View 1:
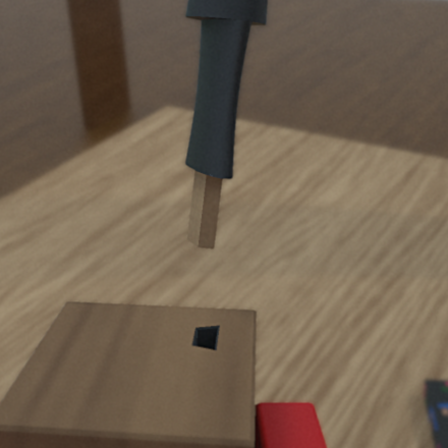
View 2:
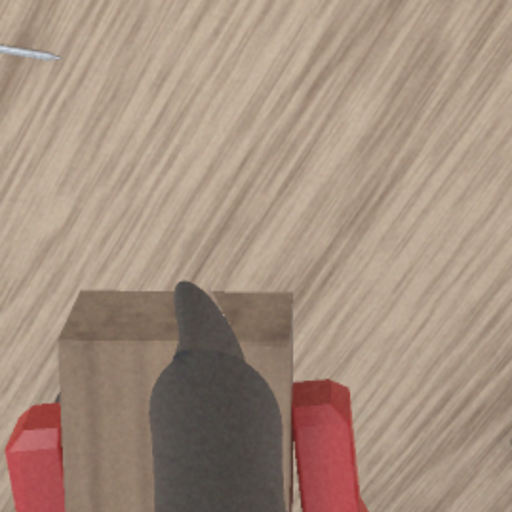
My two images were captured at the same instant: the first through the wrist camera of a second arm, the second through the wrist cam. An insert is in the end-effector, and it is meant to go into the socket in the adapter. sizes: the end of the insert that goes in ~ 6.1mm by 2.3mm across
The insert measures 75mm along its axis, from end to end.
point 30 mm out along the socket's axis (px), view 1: (208, 102)
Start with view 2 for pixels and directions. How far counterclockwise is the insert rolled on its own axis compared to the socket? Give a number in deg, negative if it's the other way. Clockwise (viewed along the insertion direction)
26
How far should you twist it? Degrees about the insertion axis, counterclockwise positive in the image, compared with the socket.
-26
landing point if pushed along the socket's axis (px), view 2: (215, 286)
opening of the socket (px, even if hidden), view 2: (236, 418)
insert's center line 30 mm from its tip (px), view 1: (223, 38)
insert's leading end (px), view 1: (199, 243)
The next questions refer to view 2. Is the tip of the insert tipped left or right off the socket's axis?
left
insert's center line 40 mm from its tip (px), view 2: (217, 456)
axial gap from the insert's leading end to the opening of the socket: 6.7 mm
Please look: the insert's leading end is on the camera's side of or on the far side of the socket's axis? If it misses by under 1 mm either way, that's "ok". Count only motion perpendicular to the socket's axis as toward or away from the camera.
camera's side
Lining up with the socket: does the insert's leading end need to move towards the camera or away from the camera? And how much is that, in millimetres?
away, 16.1 mm
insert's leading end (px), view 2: (210, 309)
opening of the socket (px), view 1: (205, 336)
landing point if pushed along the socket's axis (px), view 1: (199, 286)
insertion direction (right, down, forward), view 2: [0.00, -0.27, 0.96]
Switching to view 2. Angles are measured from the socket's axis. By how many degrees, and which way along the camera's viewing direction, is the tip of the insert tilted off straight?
6° away from the camera
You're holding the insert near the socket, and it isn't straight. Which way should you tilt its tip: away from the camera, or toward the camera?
toward
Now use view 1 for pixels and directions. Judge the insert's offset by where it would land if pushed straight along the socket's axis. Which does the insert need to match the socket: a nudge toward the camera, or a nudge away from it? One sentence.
It needs a nudge toward the camera.
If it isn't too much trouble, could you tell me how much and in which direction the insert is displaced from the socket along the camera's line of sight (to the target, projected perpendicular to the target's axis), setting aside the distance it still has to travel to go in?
16.9 mm away from the camera
